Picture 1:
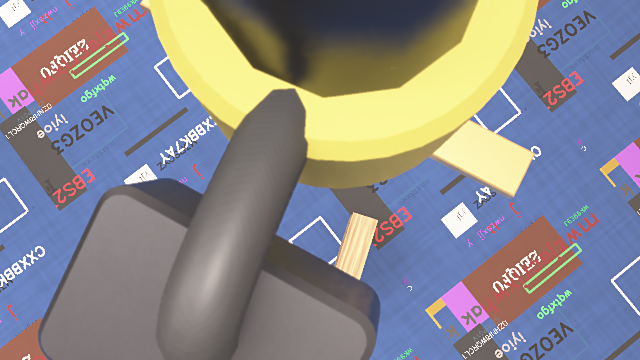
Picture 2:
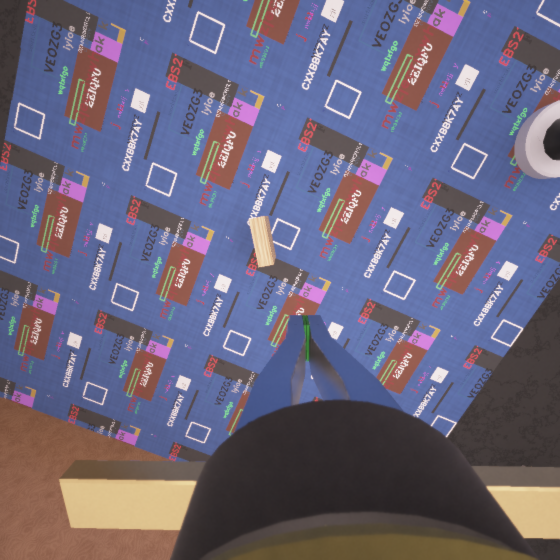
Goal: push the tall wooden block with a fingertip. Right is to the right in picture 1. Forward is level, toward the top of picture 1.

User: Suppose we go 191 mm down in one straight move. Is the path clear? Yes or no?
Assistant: Yes
